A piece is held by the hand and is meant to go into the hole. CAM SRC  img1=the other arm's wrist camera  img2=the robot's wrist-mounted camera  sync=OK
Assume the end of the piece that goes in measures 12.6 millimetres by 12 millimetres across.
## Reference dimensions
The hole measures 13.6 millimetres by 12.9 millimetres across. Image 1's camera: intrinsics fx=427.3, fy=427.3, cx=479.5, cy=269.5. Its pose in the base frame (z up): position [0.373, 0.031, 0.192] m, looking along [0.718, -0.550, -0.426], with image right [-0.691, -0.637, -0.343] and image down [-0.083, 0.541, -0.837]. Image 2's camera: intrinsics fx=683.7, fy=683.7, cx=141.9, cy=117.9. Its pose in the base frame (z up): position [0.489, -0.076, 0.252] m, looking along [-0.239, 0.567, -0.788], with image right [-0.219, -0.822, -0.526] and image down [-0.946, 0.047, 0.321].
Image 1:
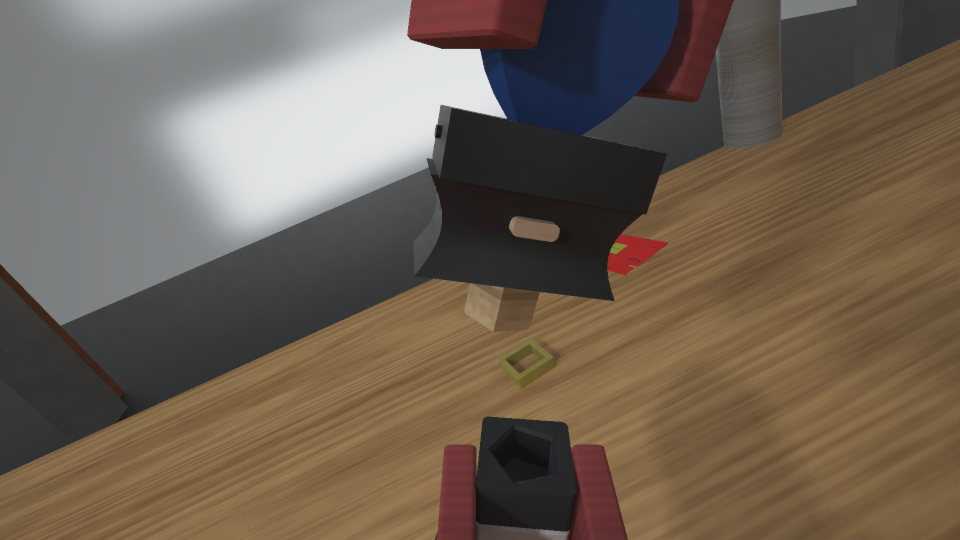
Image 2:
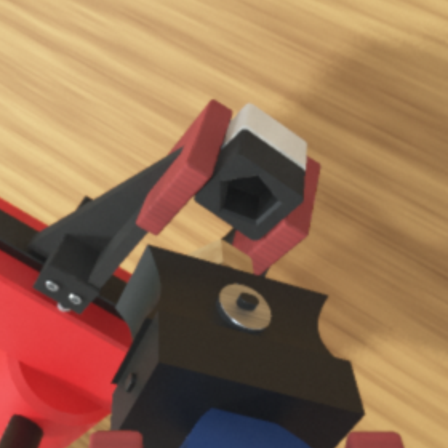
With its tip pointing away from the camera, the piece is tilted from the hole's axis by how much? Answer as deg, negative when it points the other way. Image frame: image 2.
1

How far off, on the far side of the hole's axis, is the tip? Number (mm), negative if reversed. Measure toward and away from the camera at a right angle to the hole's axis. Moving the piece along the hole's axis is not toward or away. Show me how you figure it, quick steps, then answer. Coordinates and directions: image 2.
Image 2: tip at (217, 262), hole at (247, 199)
Image 1: tip at (497, 317), hole at (525, 452)
Let g be the gap along the axis, d the offset away from image 2's camera, and s the offset to the right in image 2
s ≈ -3.8 mm
In image 2 it looks 13.1 mm out along the axis: 0.63 g + 0.77 d + 0.01 s = 13.1
In image 1 it looks 23.0 mm out along the axis: 0.65 g - 0.63 d + 0.42 s = 23.0
Solving: g = 30.3 mm, d = -7.8 mm
Answer: -7.8

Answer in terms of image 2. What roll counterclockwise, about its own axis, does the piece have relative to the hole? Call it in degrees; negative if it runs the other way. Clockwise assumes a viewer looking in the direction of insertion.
13

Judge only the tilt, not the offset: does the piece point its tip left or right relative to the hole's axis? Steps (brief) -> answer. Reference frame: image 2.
Tip at (217, 262)
30 mm back along its center line: (230, 400)
If it were straight, that would be at (190, 396)
The difference has a component of 40.7 px right
At about 6.47 px/mm, that's 40.7 / 6.47 = 6.3 mm
Its tail end leans asin(6.3 / 30) = 12° that way, so its tip points left
Answer: Left

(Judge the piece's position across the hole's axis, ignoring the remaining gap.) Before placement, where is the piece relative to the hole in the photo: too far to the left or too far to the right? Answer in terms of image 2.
It's too far to the left.

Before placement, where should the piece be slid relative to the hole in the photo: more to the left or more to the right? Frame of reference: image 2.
It should be slid more to the right.
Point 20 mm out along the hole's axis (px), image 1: (531, 378)
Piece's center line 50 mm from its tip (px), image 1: (567, 25)
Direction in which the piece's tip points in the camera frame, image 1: [-0.20, 0.92, 0.34]
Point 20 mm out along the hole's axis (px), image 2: (237, 258)
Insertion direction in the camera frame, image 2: [0.23, -0.53, 0.82]
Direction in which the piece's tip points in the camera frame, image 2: [0.02, -0.54, 0.84]
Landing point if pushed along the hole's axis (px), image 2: (236, 170)
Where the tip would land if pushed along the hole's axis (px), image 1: (493, 431)
